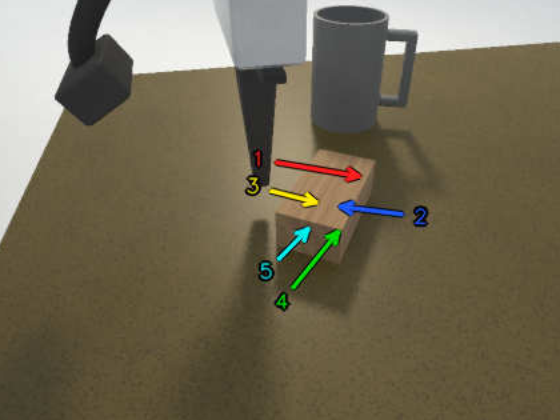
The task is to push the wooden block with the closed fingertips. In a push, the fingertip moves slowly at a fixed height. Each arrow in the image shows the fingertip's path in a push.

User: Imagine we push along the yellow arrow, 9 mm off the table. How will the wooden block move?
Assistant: It slides along with almost no turn.
